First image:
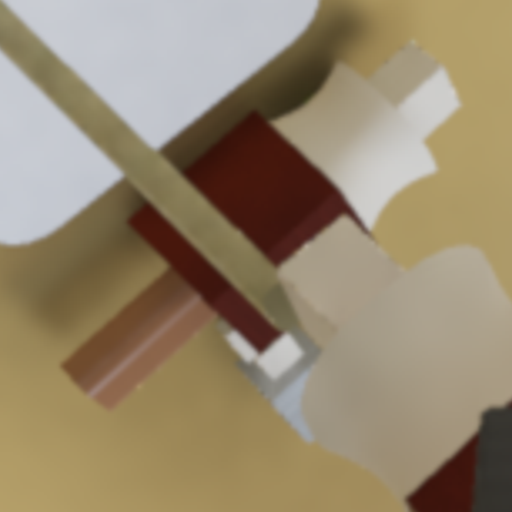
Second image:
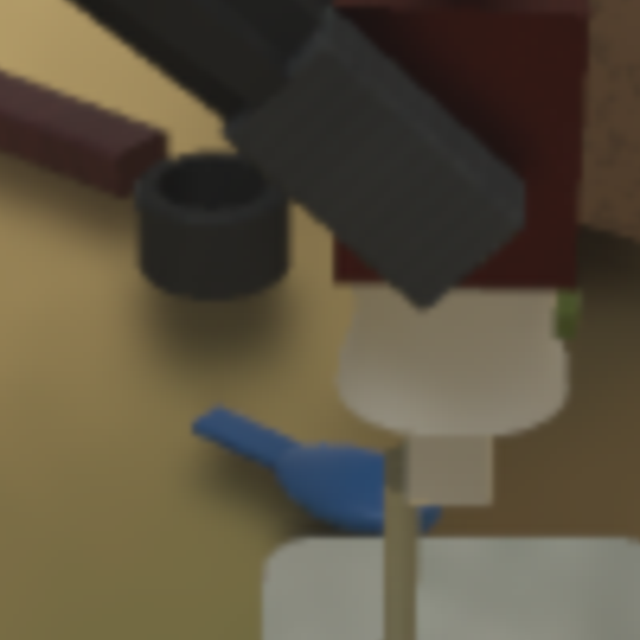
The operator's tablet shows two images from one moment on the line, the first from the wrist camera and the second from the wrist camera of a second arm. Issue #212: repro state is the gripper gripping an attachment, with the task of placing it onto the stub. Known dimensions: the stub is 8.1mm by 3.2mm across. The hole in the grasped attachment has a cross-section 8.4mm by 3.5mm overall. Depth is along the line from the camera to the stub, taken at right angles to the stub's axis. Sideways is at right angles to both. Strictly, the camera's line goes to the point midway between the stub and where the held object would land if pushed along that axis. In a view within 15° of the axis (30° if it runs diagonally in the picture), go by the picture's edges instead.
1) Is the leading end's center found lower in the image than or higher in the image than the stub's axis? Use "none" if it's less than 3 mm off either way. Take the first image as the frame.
higher
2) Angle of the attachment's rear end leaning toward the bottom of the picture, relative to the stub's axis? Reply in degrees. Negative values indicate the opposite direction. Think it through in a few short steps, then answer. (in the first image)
Leading end at (324, 274)
20 mm back along its center line: (473, 417)
If it were straight, that would be at (473, 417)
The difference has a component of 0.0 px toward the top of the picture
At about 11.93 px/mm, that's 0.0 / 11.93 = 0.0 mm
Its rear end leans asin(0.0 / 20) = 0° that way
Answer: 0
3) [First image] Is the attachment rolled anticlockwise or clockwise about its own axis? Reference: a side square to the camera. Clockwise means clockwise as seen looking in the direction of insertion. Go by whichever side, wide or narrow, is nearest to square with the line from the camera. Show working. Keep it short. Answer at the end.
Across its leading end, its midline runs from (290, 302) to (357, 246)
Square to the camera, that would run from (292, 305) to (355, 243)
So it's rolled about 11° clockwise
Answer: clockwise
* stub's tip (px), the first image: (284, 306)
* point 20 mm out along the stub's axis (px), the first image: (433, 453)
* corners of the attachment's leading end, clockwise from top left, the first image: (273, 268), (344, 211), (370, 279), (305, 333)
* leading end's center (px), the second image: (450, 468)
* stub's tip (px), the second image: (401, 469)
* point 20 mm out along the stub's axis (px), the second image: (405, 281)
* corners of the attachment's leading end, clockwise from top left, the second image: (411, 430), (493, 433), (491, 508), (405, 505)
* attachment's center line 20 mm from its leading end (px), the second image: (455, 280)
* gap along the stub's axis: 0.1 mm
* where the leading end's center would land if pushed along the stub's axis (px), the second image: (450, 470)
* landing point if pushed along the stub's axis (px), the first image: (323, 273)
